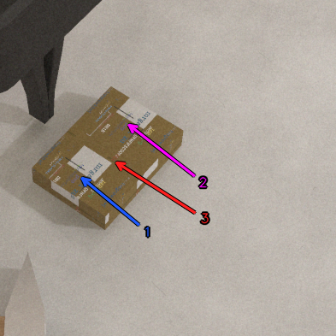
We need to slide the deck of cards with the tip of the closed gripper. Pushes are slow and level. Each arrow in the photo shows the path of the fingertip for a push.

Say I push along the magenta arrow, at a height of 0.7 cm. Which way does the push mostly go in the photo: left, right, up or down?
left

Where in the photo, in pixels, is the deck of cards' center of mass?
(108, 156)

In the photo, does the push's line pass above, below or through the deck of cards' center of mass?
Above it

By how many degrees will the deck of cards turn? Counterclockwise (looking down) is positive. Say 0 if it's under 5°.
38
